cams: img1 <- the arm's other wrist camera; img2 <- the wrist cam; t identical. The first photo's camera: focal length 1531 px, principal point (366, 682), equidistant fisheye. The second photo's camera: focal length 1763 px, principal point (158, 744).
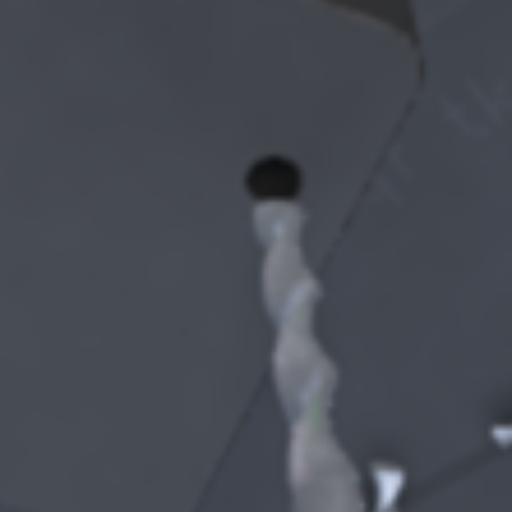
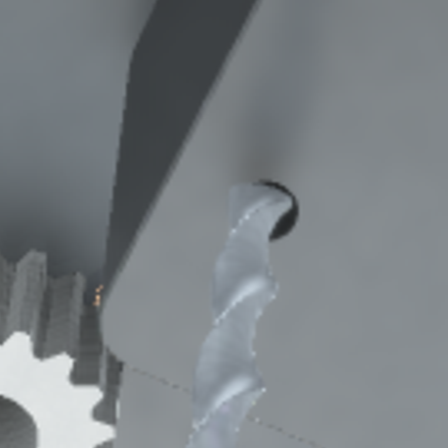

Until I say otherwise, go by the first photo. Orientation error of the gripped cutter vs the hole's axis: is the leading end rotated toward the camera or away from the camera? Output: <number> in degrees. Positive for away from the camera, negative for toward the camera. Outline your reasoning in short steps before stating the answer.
Leading end at (279, 211)
30 mm back along its center line: (312, 411)
If it were straight, that would be at (281, 408)
The difference has a component of 3.8 px away from the camera
At about 10.53 px/mm, that's 3.8 / 10.53 = 0.4 mm
Its back end leans asin(0.4 / 30) = 1° that way, so its leading end points toward the camera
Answer: -1
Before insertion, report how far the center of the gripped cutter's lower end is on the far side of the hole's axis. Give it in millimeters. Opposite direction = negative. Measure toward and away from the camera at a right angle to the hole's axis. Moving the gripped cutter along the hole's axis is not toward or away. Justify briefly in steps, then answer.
The first photo: leading end at (279, 211), hole at (274, 180)
The second photo: leading end at (260, 198), hole at (265, 211)
Let g be the gap along the axis, d the offset away from the first photo's camera, and s the offset to the right in the first photo
s ≈ 0.5 mm
In the first photo it looks 2.8 mm out along the axis: 0.48 g + 0.88 d = 2.8
In the second photo it looks -1.0 mm out along the axis: 0.49 g - 0.87 d - 0.06 s = -1.0
Solving: g = 1.9 mm, d = 2.2 mm
Answer: 2.2
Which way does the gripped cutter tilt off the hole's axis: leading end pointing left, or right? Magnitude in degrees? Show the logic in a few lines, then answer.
Leading end at (279, 211)
30 mm back along its center line: (312, 411)
If it were straight, that would be at (281, 408)
The difference has a component of 31.0 px right
At about 13.4 px/mm, that's 31.0 / 13.4 = 2.3 mm
Its back end leans asin(2.3 / 30) = 4° that way, so its leading end points left
Answer: left, 4°
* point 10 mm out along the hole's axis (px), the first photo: (274, 235)
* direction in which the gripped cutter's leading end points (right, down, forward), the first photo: [-0.12, -0.74, 0.66]
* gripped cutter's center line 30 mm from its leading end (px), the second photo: (221, 428)
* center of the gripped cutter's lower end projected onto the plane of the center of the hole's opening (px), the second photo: (260, 185)
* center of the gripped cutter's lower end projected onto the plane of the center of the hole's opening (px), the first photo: (279, 201)
